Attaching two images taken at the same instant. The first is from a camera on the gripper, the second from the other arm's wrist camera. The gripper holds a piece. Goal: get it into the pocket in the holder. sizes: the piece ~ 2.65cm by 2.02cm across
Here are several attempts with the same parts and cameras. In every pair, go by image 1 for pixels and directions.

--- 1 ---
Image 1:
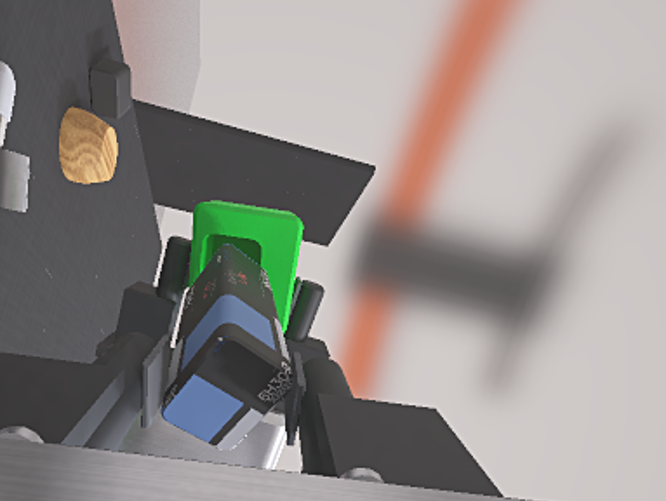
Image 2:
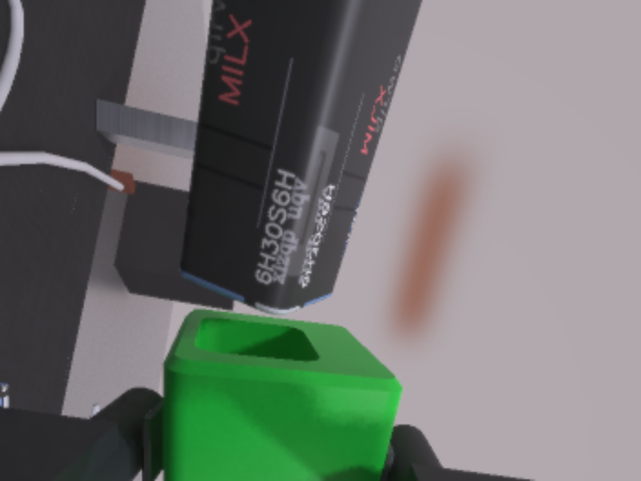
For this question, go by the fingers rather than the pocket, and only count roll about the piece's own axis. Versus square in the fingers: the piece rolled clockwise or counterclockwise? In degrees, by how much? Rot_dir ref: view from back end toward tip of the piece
Clockwise, 31°
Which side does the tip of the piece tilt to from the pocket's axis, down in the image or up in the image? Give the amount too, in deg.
Up, 9°
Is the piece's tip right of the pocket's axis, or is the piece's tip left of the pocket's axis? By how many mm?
Left, 0.2 mm
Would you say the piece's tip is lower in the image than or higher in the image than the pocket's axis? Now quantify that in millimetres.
Lower, 2.1 mm

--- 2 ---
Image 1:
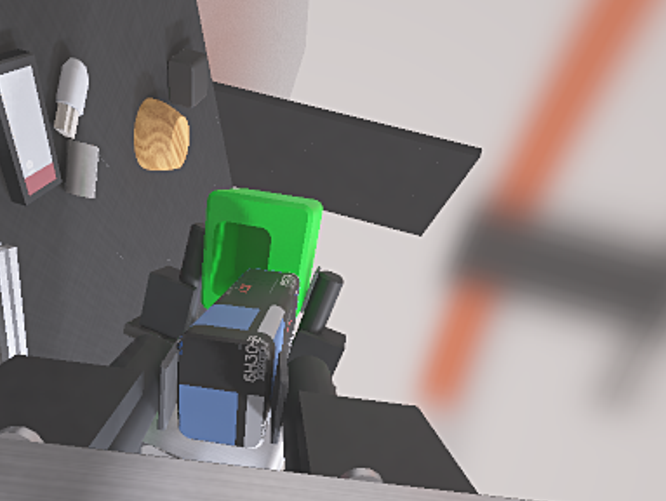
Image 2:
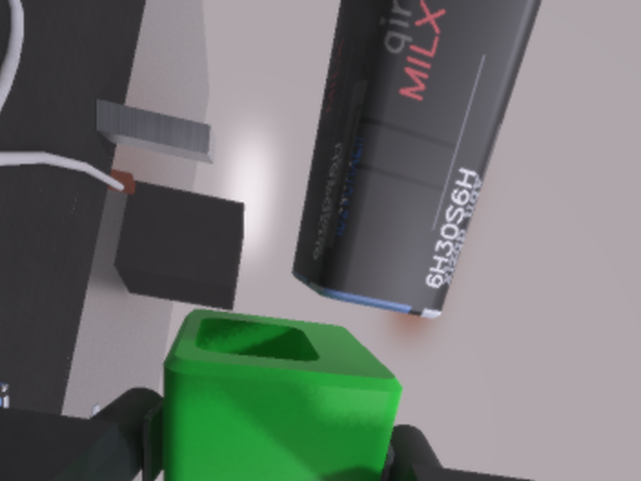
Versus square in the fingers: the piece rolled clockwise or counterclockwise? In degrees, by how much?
Counterclockwise, 3°
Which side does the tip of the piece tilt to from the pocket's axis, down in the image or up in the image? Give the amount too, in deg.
0°
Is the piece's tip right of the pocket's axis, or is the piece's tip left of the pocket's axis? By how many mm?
Right, 14.2 mm
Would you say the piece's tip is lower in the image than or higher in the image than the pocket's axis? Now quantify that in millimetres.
Lower, 13.0 mm

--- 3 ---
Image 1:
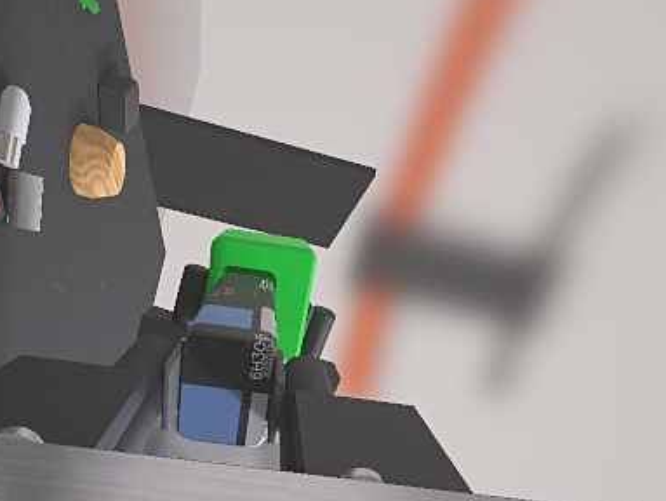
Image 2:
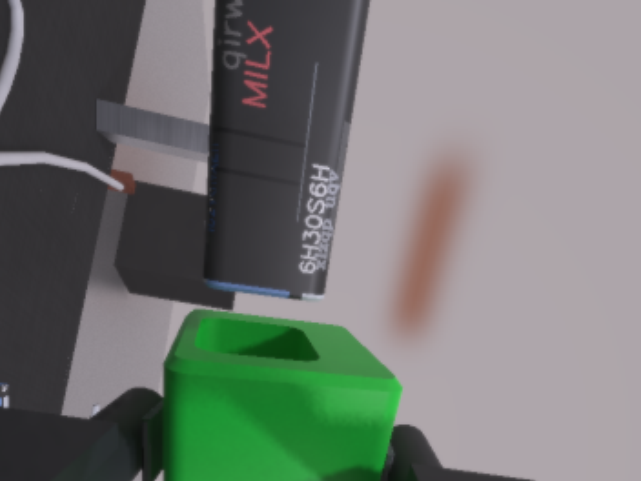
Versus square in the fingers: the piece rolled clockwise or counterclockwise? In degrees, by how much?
0°
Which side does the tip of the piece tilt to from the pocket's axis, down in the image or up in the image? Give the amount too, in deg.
0°
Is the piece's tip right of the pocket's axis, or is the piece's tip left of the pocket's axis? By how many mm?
0.0 mm
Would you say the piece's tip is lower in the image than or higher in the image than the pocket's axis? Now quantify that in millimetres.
0.0 mm

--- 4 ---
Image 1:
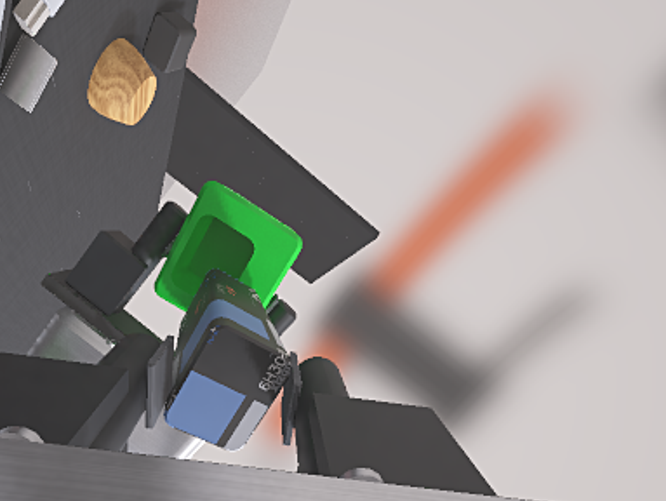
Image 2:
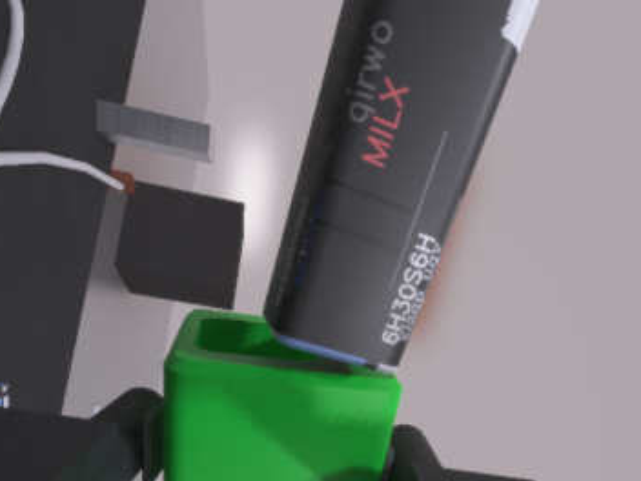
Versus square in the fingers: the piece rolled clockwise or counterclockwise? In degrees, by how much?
Clockwise, 23°
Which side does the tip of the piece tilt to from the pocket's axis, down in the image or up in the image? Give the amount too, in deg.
Up, 3°
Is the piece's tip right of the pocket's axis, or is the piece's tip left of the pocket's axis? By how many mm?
Right, 2.1 mm
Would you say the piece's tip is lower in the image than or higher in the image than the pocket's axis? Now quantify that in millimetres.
Lower, 16.6 mm

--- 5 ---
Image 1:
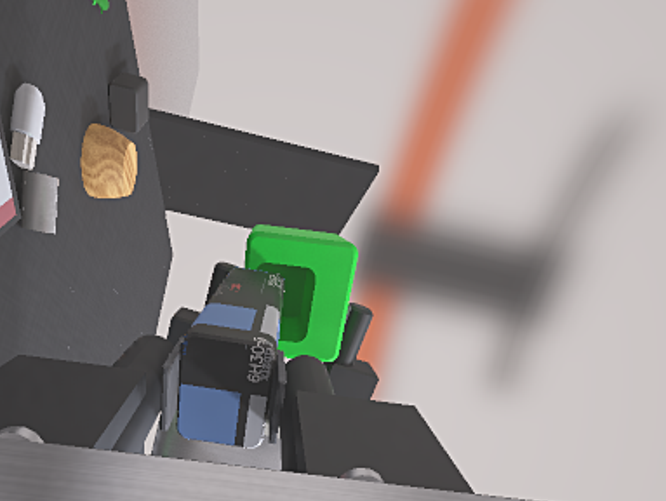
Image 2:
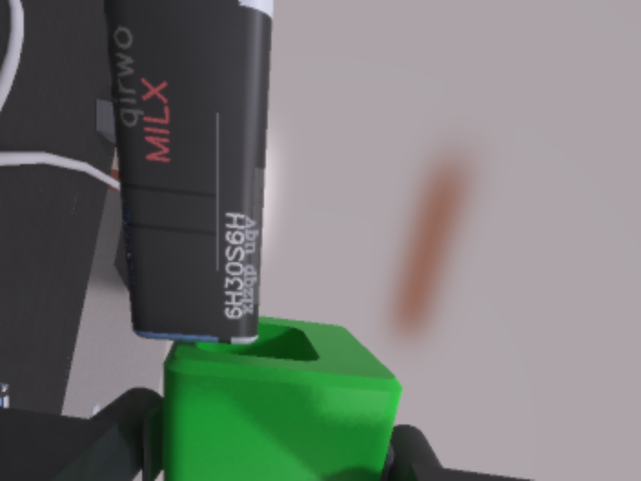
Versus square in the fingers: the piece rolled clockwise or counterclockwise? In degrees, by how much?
0°
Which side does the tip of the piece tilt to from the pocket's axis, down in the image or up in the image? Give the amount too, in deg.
Up, 2°
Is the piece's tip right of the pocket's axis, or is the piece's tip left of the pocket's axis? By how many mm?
Left, 10.5 mm
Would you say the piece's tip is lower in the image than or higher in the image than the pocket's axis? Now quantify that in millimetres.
Lower, 0.3 mm
